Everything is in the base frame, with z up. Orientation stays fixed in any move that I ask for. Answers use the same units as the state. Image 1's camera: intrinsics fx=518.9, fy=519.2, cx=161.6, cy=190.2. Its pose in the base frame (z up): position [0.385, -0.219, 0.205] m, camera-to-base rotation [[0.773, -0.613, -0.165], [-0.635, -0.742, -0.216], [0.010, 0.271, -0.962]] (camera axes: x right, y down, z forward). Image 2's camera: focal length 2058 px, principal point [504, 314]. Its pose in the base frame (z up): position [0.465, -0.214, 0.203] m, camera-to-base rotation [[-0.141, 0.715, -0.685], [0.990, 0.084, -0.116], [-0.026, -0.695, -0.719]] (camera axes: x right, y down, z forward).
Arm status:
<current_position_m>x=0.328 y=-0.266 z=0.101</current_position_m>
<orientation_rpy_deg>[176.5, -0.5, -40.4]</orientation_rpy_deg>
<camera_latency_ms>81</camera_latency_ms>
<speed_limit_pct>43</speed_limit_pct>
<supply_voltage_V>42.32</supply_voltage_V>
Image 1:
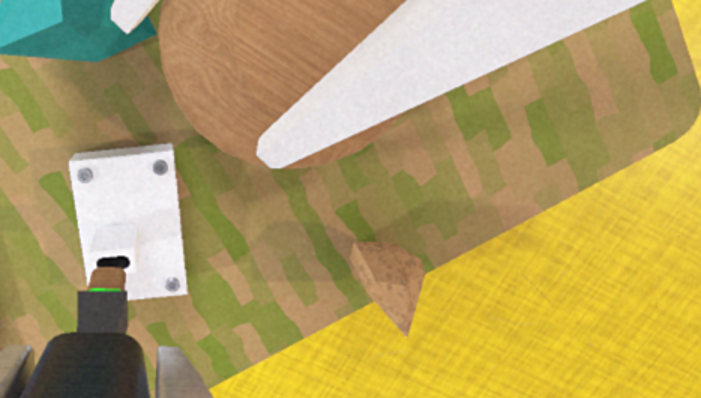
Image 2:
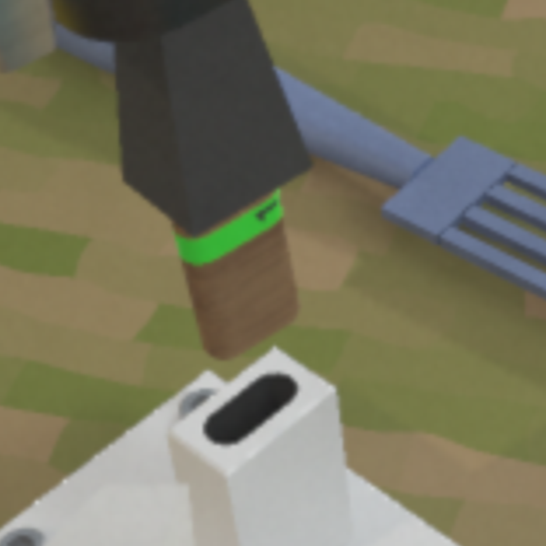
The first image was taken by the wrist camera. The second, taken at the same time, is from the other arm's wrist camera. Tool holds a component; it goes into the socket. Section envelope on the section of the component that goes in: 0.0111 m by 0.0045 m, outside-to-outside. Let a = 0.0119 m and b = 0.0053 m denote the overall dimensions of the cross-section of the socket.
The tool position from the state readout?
x=0.328 y=-0.266 z=0.101
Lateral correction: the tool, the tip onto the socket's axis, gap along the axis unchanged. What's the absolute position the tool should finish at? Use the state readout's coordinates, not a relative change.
x=0.327 y=-0.268 z=0.101
